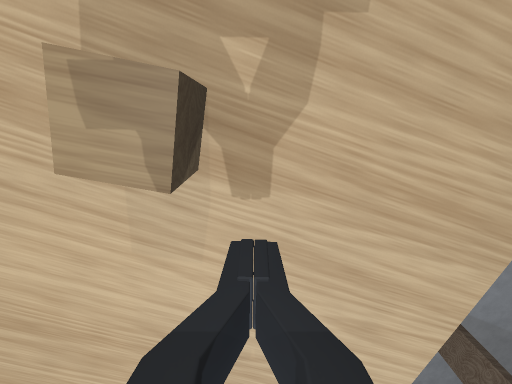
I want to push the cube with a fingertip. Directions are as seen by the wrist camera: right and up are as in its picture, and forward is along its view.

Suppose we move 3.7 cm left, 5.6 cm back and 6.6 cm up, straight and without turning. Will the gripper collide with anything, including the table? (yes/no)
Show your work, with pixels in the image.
Path of the gripper's tip: [253, 263] to [63, 20]
Height above the table: 3.3 cm to 6.6 cm
Nothing is in the way.
Answer: no

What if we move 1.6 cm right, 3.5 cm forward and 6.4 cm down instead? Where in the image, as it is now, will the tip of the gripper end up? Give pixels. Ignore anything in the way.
[280, 350]

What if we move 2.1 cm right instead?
[301, 263]

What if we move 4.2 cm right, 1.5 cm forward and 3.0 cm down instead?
[335, 311]

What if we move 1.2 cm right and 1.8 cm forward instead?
[276, 252]
